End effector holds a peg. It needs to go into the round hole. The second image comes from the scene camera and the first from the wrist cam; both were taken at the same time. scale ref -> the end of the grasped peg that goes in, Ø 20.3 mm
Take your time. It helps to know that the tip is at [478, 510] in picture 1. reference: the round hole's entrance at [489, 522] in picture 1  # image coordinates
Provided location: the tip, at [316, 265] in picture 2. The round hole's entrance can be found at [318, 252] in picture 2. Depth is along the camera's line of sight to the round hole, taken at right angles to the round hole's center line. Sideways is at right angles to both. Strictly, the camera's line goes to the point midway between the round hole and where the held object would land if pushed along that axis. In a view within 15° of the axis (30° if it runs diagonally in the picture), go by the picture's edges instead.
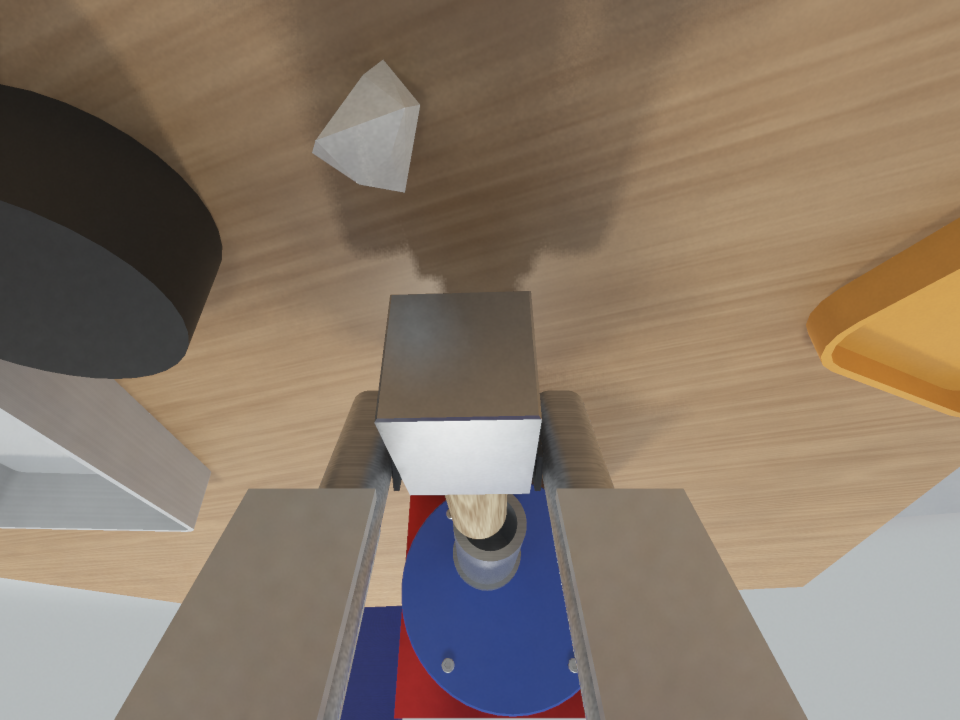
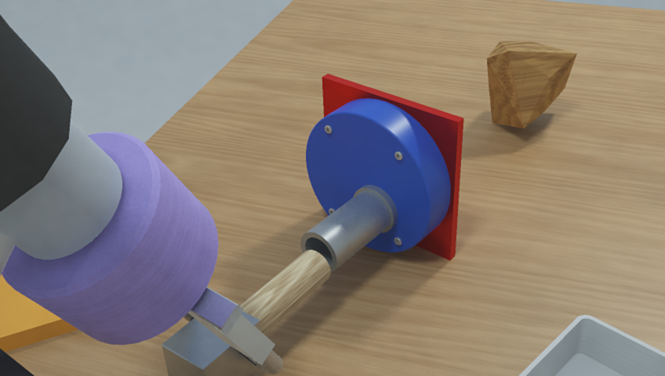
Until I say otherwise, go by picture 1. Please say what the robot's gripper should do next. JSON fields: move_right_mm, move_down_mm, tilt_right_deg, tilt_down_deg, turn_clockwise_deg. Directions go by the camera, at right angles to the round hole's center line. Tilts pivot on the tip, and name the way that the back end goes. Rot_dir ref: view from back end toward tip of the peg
{"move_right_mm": 4.2, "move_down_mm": 2.5, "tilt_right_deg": 2, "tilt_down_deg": 0, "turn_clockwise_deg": 0}
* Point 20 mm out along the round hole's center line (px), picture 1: [491, 506]
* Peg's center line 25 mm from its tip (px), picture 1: [475, 487]
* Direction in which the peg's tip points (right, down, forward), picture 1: [0.04, 0.55, 0.84]
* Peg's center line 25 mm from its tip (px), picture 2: [288, 288]
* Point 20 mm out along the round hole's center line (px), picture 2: [295, 270]
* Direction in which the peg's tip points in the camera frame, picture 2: [0.60, -0.46, 0.65]
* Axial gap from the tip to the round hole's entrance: 0.0069 m
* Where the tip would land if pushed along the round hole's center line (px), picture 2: [324, 258]
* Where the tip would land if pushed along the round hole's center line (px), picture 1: [478, 515]
